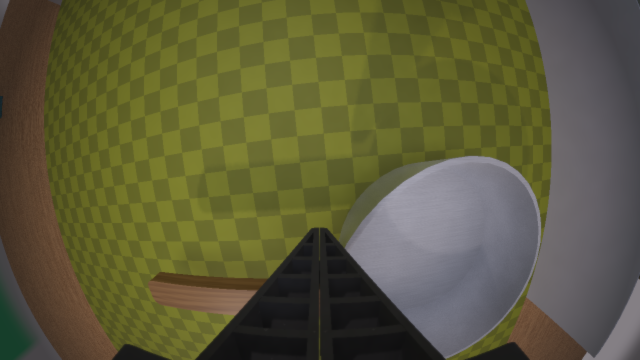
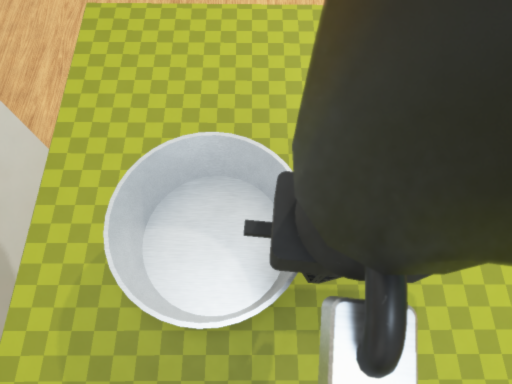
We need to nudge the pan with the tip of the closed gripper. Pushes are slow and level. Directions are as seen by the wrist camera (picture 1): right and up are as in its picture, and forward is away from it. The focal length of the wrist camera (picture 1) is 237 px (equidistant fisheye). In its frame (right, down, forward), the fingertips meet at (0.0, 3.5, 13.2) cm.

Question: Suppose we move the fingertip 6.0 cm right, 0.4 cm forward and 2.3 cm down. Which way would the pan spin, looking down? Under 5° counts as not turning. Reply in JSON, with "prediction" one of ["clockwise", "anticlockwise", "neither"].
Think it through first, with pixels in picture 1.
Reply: The push goes from (319, 242) to (413, 270).
In picture 1, it goes mostly right.
The center of mass is at (423, 259). Projected to the push's height, it's at (440, 278).
The push's line passes through the center of mass.
Pushing right, through the center of mass, slides it with almost no turn.
Answer: {"prediction": "neither"}

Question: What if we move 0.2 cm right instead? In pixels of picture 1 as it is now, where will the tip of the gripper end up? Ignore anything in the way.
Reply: (323, 242)

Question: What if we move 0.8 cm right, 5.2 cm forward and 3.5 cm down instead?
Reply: (330, 266)

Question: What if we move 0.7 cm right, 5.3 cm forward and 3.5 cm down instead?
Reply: (328, 266)

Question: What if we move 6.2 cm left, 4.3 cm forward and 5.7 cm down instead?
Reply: (244, 292)

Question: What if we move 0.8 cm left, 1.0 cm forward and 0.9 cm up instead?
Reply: (306, 224)

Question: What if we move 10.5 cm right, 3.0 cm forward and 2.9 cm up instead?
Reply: (455, 188)
